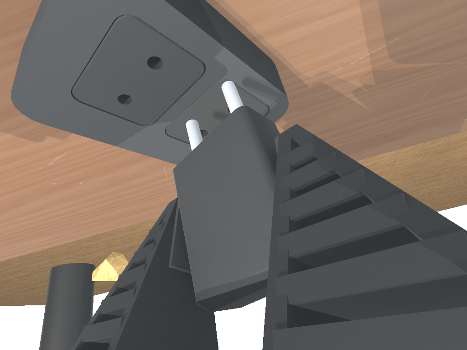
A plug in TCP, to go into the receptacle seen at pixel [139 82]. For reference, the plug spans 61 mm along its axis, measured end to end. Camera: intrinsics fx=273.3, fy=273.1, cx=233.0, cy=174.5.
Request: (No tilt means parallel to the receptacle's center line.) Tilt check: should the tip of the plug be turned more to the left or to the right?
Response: right
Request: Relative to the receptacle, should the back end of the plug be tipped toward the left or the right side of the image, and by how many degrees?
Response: Toward the left side, 4 degrees
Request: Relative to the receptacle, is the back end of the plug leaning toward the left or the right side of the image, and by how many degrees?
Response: Toward the right side, 4 degrees
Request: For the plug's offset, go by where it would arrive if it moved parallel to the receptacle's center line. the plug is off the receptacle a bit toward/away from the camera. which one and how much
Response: away, 3.4 mm
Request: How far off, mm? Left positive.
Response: -21.8 mm
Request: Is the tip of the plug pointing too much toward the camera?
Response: No
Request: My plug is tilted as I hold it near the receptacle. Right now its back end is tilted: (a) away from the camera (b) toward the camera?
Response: b
